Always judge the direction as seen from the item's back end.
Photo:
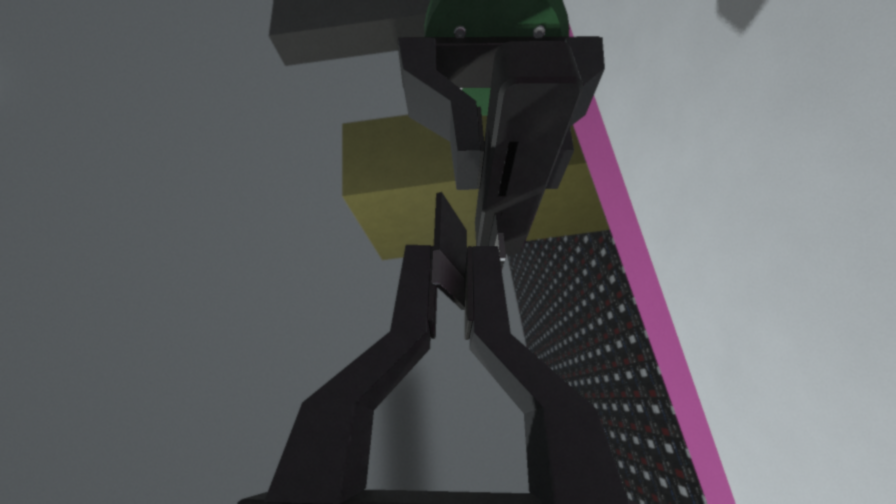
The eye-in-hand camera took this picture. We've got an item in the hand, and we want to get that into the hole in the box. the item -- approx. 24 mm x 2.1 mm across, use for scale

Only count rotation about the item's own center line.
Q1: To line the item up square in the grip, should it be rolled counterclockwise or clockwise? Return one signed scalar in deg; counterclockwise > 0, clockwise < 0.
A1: -22
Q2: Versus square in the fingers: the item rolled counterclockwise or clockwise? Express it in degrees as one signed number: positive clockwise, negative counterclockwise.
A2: -22
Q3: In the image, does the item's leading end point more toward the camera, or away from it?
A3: Away
